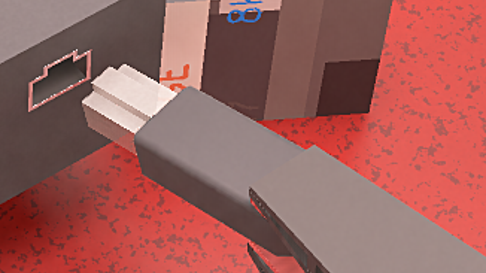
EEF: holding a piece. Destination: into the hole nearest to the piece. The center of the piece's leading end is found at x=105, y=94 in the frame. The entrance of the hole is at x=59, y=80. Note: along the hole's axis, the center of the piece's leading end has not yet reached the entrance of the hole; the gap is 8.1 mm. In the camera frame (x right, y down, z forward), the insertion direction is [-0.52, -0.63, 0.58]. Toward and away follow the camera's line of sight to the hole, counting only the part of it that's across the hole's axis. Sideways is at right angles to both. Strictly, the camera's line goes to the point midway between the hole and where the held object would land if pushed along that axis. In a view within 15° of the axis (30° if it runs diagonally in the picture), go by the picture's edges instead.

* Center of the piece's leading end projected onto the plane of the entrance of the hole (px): x=80, y=65

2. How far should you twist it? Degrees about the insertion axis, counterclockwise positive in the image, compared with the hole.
-5

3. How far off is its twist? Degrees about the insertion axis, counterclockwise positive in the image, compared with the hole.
+5

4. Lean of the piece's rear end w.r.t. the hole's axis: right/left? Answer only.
Right

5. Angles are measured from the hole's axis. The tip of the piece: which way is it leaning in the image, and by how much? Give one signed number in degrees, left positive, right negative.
15°

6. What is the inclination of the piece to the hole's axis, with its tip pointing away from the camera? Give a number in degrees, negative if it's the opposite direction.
9

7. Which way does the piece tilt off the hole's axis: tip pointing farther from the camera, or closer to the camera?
Farther
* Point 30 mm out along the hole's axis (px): x=156, y=193
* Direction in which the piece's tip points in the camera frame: [-0.63, -0.37, 0.68]

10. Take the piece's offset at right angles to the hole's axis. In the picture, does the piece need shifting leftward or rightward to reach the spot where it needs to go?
It needs shifting leftward.
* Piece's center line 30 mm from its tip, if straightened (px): x=205, y=208
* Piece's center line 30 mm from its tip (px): x=228, y=166
